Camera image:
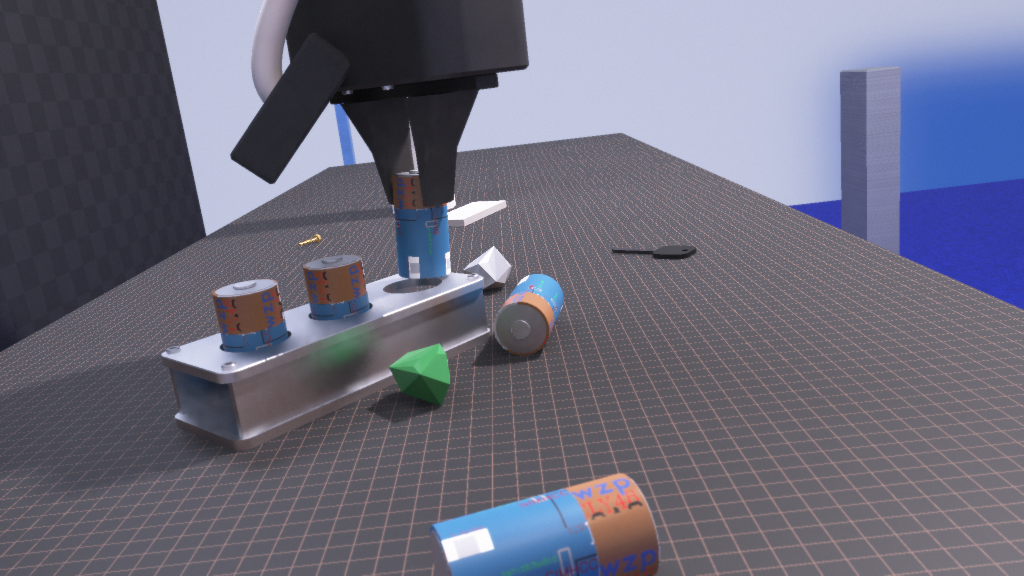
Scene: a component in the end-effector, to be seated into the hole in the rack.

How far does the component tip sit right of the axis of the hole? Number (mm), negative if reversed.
6.8

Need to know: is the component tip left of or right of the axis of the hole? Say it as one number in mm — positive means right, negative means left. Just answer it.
6.8

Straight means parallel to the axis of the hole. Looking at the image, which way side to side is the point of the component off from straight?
Left

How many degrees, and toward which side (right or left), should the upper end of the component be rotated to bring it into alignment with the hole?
5° to the left

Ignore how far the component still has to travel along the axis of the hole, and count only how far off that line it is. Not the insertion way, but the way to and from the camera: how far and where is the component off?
9.8 mm too far from the camera

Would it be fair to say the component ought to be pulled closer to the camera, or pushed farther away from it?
pulled
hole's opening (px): (412, 285)
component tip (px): (424, 273)
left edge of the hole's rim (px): (383, 289)
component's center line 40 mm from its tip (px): (419, 193)
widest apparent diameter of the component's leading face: 52 px
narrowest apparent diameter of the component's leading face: 10 px
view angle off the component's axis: 79°
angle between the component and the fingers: 5°
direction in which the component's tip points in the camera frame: [0.04, 0.98, 0.22]
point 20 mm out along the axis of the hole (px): (406, 245)
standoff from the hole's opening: 2.6 mm
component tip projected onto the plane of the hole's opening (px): (425, 278)
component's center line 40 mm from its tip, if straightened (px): (413, 194)
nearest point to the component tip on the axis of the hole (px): (411, 280)
